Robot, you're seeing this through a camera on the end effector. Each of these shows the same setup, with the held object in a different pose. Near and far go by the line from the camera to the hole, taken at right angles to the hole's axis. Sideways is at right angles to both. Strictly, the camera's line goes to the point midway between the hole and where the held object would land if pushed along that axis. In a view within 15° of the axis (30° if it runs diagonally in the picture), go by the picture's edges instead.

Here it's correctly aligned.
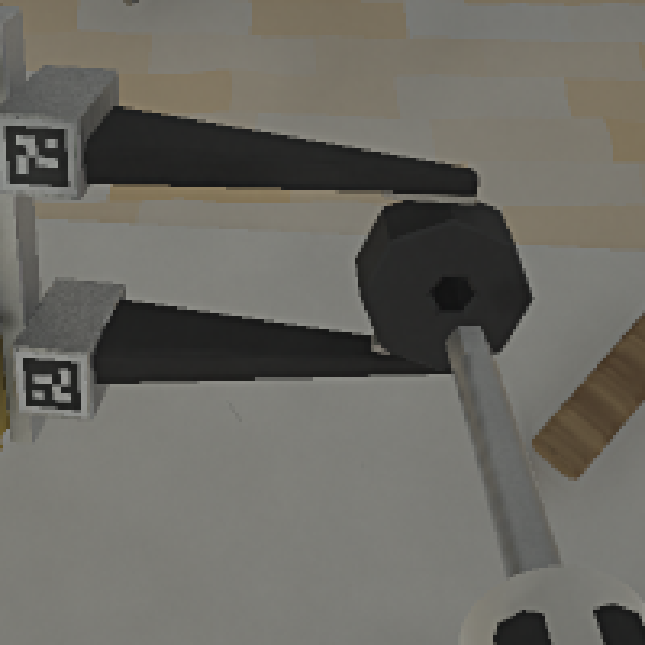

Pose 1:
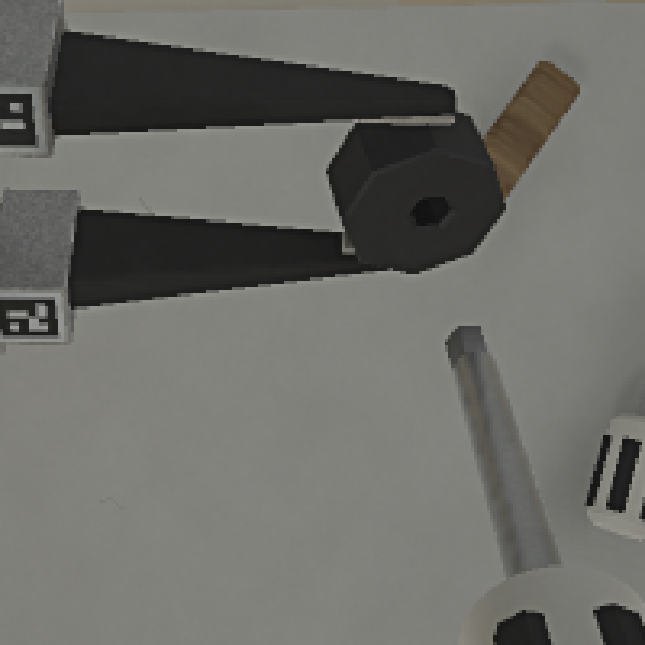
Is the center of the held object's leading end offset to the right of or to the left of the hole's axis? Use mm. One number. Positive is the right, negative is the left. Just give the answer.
-2.5
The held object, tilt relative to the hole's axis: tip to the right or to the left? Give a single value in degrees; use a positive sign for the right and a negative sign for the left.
2
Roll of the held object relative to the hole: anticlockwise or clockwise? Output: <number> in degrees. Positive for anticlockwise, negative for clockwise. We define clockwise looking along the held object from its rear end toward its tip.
0
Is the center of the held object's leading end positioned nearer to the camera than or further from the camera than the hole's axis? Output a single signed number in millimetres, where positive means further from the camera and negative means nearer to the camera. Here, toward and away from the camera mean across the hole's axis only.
4.3
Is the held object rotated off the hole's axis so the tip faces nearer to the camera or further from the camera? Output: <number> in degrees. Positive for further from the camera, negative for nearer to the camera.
20
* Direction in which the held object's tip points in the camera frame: [0.01, -0.41, 0.91]
